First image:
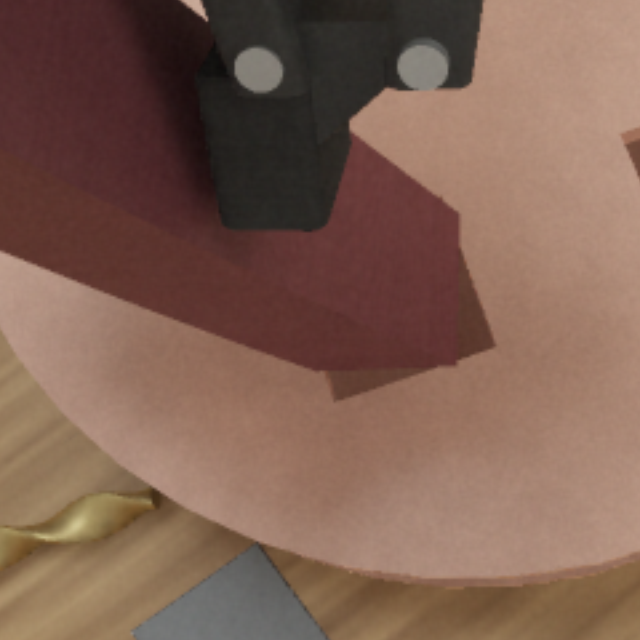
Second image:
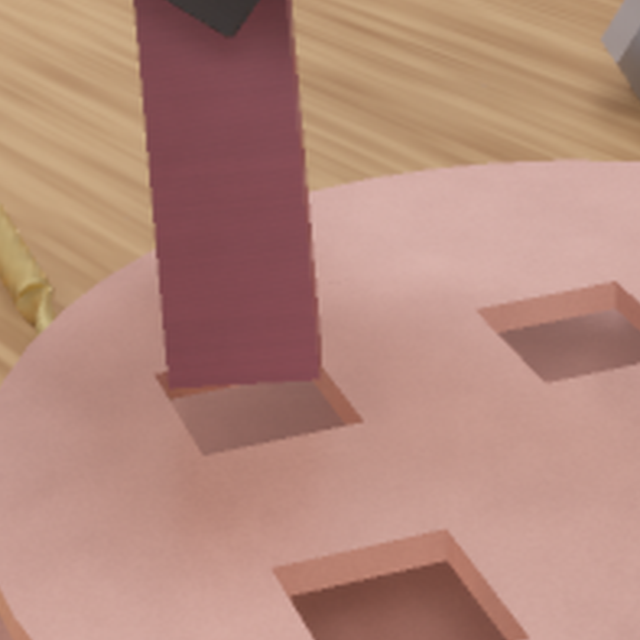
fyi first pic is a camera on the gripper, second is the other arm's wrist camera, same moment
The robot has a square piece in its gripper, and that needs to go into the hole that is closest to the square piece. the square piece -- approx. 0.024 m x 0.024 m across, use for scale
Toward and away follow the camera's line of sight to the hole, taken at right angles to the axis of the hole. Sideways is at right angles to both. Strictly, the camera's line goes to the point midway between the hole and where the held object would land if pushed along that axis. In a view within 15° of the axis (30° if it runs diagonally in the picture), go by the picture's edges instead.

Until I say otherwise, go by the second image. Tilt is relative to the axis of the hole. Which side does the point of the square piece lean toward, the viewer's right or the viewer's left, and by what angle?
The viewer's right, 2°
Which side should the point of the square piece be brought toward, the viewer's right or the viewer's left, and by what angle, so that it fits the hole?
The viewer's left, 2°
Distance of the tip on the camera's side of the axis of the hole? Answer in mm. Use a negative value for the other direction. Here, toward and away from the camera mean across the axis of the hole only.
+0.5
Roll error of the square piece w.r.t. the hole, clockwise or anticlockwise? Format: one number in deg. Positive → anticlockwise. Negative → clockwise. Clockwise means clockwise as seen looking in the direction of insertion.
-21
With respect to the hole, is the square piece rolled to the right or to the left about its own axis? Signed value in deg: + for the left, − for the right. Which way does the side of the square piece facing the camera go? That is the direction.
+21
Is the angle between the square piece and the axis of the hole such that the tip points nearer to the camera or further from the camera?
Nearer
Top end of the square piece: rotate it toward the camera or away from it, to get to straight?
Toward
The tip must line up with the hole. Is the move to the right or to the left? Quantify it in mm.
1.1 mm right
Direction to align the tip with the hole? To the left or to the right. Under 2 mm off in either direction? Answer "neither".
neither
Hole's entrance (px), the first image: (388, 297)
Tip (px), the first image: (387, 293)
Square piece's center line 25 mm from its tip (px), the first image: (311, 253)
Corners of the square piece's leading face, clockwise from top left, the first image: (323, 226), (459, 213), (456, 365), (315, 371)
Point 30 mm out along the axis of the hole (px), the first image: (362, 237)
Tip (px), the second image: (247, 367)
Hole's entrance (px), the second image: (256, 397)
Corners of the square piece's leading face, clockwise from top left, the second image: (180, 356), (321, 347), (319, 380), (168, 389)
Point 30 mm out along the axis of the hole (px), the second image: (247, 235)
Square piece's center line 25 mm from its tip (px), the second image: (234, 218)
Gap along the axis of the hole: 6.0 mm
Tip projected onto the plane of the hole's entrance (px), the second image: (249, 399)
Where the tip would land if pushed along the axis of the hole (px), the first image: (391, 303)
